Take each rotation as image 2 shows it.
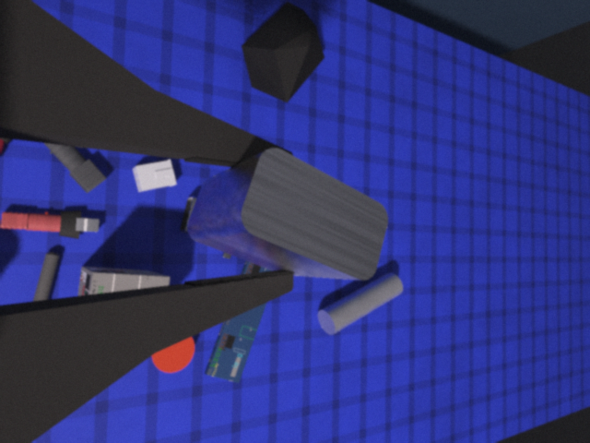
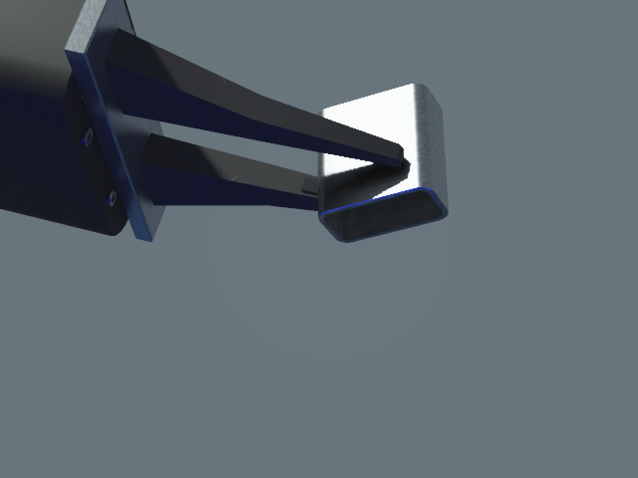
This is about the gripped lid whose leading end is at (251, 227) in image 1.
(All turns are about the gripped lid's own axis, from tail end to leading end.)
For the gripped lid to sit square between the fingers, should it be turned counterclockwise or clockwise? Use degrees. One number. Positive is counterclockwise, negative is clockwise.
-22
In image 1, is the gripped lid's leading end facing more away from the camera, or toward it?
away
